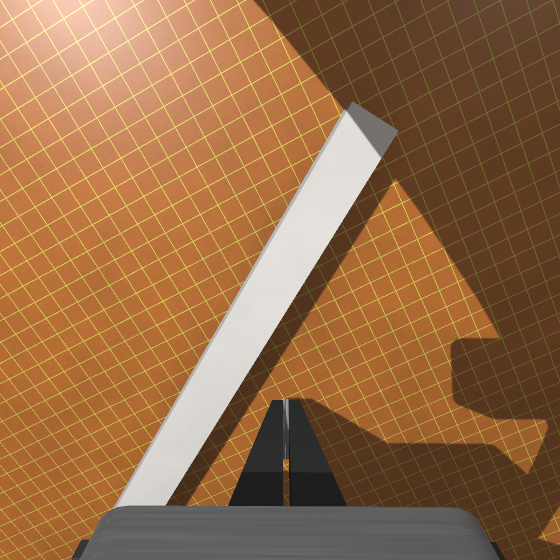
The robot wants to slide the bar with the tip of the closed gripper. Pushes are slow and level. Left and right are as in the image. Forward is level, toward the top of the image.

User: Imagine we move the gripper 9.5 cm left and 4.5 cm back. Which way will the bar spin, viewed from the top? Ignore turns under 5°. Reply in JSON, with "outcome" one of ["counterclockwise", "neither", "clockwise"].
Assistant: {"outcome": "clockwise"}
